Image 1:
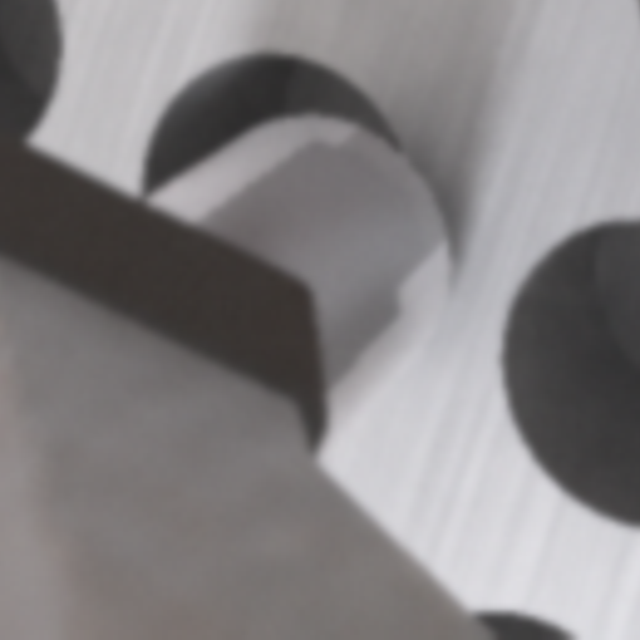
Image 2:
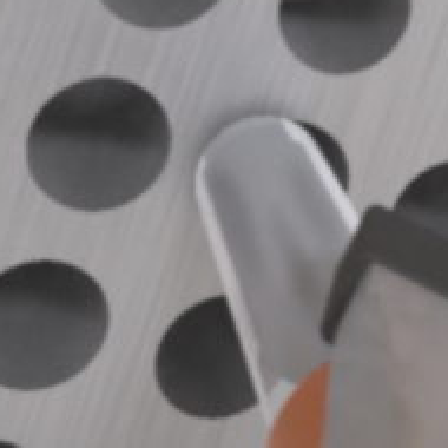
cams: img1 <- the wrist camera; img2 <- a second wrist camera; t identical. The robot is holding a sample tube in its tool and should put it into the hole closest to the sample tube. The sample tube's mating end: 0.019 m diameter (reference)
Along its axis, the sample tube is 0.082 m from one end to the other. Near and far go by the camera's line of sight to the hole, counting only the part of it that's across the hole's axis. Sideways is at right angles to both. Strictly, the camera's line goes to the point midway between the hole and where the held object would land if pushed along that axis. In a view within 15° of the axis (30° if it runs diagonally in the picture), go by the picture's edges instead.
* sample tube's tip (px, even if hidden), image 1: (321, 250)
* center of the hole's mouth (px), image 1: (274, 198)
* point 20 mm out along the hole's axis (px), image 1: (187, 244)
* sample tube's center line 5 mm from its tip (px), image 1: (302, 267)
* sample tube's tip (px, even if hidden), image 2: (258, 175)
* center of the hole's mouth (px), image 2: (283, 184)
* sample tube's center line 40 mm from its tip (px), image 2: (312, 299)
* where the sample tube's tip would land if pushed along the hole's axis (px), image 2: (256, 169)
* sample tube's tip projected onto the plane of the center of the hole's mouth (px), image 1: (329, 245)
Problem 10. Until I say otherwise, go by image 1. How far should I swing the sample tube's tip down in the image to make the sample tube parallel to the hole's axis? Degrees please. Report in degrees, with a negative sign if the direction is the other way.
3
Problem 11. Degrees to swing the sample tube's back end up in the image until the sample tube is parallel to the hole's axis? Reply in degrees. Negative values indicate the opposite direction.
3
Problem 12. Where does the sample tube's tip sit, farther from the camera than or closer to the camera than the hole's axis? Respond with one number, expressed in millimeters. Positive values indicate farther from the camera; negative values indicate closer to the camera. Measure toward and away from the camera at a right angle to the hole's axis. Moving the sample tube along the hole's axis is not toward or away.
-2
